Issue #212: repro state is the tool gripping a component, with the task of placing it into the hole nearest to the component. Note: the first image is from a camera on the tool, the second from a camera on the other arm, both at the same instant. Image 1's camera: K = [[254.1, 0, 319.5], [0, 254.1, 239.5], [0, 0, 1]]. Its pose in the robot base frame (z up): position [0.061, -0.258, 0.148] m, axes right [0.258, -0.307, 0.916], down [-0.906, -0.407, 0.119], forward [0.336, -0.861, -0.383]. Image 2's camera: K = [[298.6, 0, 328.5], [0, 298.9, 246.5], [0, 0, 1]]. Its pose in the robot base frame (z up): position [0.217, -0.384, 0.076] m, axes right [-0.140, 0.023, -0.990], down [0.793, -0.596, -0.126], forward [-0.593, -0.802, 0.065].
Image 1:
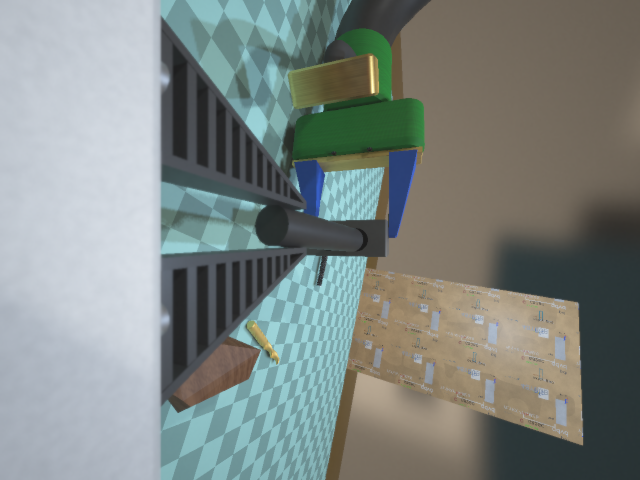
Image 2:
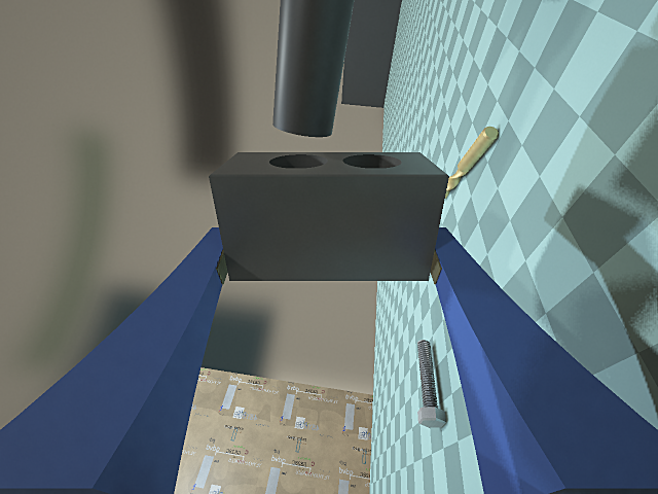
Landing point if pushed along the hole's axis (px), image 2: (304, 160)
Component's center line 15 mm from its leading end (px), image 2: (309, 73)

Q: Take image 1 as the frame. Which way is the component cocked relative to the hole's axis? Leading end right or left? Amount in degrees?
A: 10° right

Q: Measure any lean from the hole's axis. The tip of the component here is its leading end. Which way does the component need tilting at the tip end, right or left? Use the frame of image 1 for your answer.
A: Left
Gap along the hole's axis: 9.9 mm
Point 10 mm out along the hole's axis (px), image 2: (297, 128)
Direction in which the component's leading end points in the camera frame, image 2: [-0.17, 0.83, 0.54]
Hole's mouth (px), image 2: (298, 160)

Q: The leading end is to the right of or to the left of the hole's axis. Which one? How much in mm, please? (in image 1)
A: 1.8 mm left

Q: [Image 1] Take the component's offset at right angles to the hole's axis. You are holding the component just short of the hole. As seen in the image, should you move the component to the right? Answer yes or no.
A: Yes
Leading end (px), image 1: (351, 239)
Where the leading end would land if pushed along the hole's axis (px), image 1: (354, 239)
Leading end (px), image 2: (302, 128)

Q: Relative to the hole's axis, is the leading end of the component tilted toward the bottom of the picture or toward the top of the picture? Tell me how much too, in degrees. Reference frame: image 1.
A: 4° down

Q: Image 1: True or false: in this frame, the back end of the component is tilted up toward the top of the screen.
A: True
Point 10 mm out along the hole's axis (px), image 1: (353, 239)
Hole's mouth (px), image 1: (356, 239)
